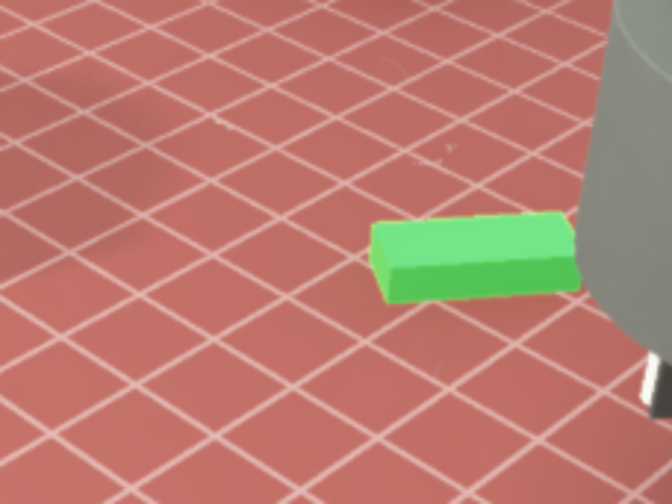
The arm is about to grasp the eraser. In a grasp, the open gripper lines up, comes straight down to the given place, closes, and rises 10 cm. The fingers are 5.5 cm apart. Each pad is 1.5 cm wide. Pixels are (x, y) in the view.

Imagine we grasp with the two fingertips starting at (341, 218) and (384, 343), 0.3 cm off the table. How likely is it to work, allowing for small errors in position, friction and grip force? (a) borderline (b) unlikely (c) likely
a
